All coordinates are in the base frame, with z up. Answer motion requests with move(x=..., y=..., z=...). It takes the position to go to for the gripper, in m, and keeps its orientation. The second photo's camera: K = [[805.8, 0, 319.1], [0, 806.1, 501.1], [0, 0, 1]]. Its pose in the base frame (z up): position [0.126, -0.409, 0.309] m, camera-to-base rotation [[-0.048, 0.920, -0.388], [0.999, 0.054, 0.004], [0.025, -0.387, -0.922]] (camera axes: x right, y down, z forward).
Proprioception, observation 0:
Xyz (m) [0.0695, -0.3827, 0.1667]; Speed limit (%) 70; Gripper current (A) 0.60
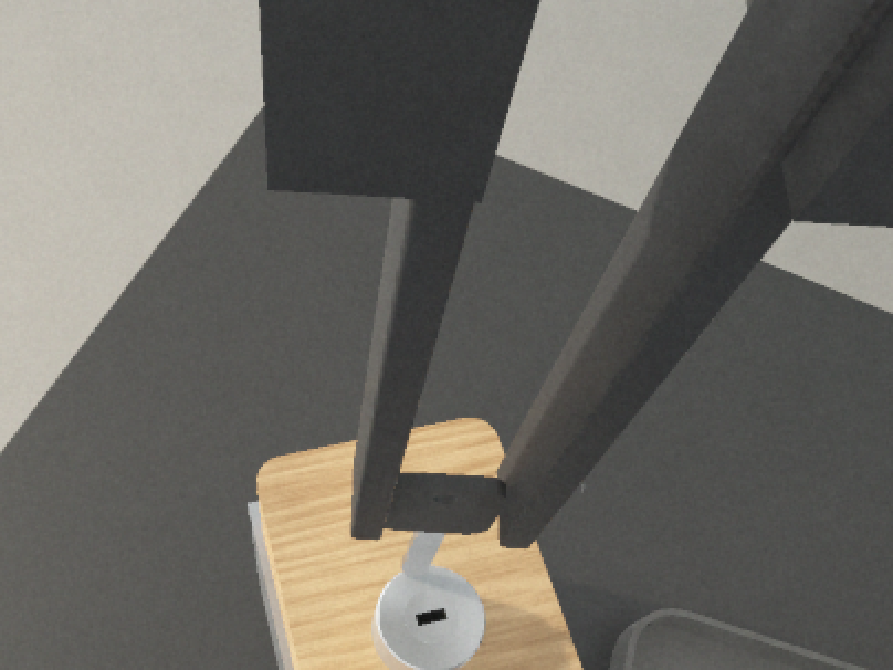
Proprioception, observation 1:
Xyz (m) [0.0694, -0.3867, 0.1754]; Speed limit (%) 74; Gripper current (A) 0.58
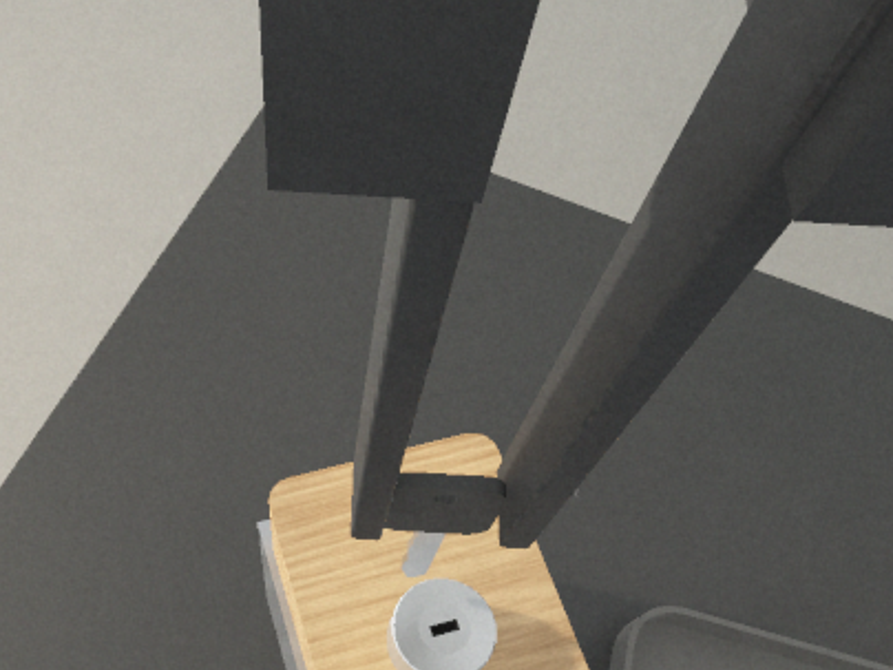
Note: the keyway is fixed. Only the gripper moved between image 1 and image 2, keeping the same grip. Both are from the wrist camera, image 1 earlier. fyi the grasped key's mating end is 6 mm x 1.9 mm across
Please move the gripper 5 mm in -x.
move(x=0.0644, y=-0.3867, z=0.1754)

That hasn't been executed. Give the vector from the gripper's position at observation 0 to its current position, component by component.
[-0.0001, -0.0040, 0.0087]
